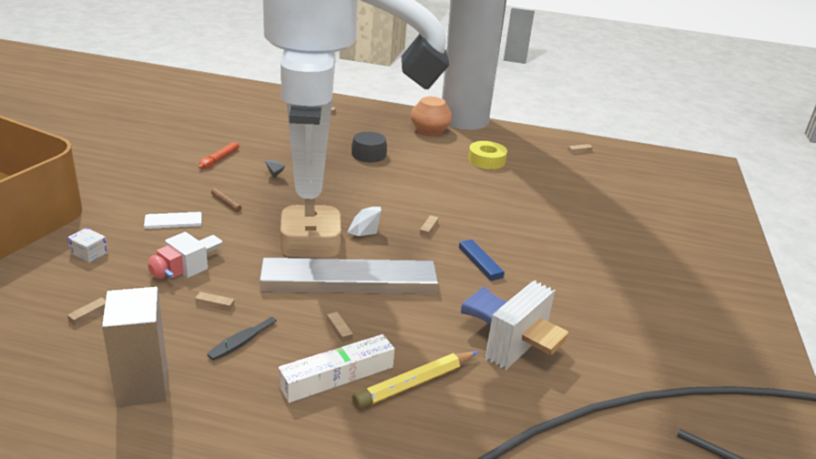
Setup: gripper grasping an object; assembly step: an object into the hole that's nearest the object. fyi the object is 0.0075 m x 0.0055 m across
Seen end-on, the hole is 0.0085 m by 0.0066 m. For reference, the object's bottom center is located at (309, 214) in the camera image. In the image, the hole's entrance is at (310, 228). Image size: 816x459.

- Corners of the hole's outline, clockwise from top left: (305, 225), (316, 226), (316, 230), (305, 230)
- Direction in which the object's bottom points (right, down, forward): [-0.08, 0.85, 0.52]
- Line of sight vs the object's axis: 59.3 degrees
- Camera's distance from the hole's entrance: 57.0 cm
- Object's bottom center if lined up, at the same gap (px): (310, 215)
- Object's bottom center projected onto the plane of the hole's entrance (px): (309, 227)
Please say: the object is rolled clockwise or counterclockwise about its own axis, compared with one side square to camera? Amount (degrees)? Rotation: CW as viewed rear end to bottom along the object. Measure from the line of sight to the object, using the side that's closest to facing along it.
Unclear from this view: probably between 32.0 degrees clockwise and 14.0 degrees counterclockwise. I'd look again from closer, or from another side.
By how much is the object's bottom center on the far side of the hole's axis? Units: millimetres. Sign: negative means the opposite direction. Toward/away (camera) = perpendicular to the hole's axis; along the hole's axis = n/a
0.9
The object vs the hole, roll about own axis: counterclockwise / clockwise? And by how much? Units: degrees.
Can't tell exactly from this view: probably between 29.0 degrees clockwise and 17.0 degrees counterclockwise. I'd look again from closer, or from another side.
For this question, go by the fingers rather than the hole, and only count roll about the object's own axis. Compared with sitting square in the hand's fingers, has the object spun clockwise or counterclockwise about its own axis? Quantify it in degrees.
Can't tell exactly from this view: somewhere between 22.0 degrees clockwise and 24.0 degrees counterclockwise. A closer look or another angle would help.
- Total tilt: 0.0 degrees
